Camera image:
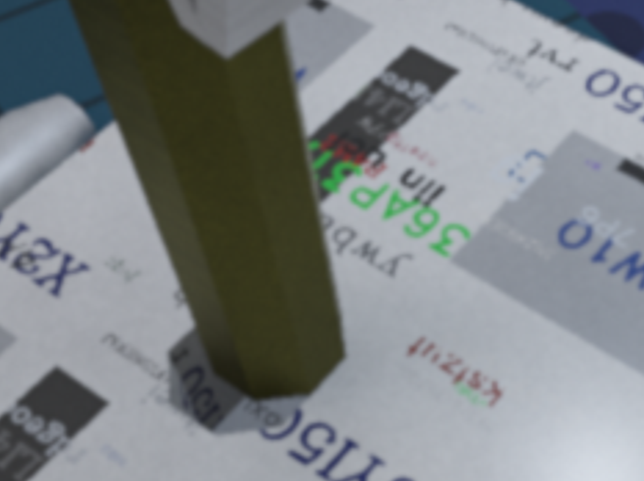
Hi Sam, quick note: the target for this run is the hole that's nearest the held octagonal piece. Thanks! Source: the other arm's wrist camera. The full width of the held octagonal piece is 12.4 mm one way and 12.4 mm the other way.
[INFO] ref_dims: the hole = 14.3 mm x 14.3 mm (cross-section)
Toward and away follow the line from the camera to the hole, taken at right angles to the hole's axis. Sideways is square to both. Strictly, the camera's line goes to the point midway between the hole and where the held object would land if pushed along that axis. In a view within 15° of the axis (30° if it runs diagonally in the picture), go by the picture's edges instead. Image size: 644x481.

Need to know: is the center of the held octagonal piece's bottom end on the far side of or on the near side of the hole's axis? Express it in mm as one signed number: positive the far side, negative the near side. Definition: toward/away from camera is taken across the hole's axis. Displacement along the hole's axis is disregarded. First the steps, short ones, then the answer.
Bottom at (278, 343), hole at (244, 366)
Gap along the axis ≈ 0.6 mm
Pushed straight in, it lands at (279, 346)
Its miss has a component of 9.2 px to the far side
Scale that way ≈ 8.61 px/mm
Offset = 9.2 / 8.61 = 1.1 mm
Answer: 1.1
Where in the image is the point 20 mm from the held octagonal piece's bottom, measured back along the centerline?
(239, 205)
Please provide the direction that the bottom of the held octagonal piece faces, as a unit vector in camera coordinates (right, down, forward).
[-0.03, 0.50, 0.87]
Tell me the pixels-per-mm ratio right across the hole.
10.8
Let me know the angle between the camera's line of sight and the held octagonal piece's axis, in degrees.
35
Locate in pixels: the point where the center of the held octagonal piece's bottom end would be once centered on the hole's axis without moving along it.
(243, 363)
